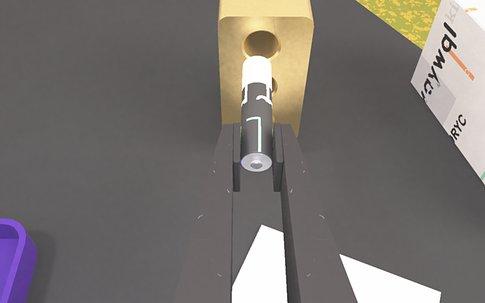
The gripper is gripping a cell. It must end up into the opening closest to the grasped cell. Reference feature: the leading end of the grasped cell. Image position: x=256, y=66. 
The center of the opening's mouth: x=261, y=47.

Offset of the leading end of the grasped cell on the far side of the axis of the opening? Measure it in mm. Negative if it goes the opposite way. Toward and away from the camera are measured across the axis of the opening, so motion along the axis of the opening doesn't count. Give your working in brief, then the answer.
Tip at x=256, y=66, opening at x=261, y=47
Gap along the axis ≈ 7.2 mm
Pushed straight in, it lands at x=256, y=54
Its miss has a component of 6.9 px away from the camera
Scale that way ≈ 2.17 px/mm
Offset = 6.9 / 2.17 = 3.2 mm
So: 3.2
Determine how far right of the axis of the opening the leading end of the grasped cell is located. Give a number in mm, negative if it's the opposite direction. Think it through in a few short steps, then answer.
Tip at x=256, y=66, opening at x=261, y=47
Gap along the axis ≈ 7.2 mm
Pushed straight in, it lands at x=256, y=54
Its miss has a component of 4.7 px left
Scale that way ≈ 2.66 px/mm
Offset = 4.7 / 2.66 = 1.8 mm
So: -1.8
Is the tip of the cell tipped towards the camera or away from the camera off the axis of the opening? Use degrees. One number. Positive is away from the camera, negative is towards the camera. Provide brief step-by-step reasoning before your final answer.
If it were straight, the cell would be seen about 39° from end-on
It's seen about 42° from end-on
Its rear end leans 42 - 39 = 3° away from the camera, so its tip points towards the camera
So: -3
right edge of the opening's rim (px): x=278, y=46
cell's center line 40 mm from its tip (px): x=256, y=152
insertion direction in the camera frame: [0.01, -0.76, 0.65]
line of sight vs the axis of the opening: 37 deg
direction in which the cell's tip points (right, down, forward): [0.03, -0.79, 0.61]
